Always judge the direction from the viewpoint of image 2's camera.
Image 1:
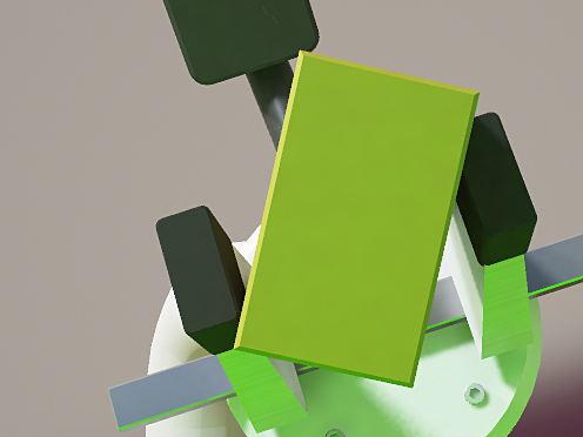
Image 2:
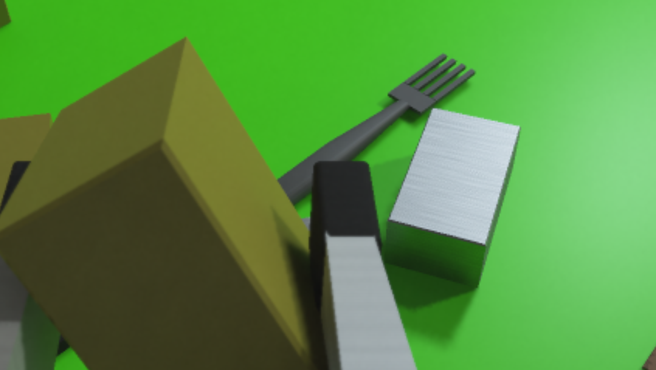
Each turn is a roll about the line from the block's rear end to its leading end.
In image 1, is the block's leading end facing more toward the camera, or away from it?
Toward

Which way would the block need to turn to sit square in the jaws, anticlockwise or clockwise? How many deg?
31° clockwise
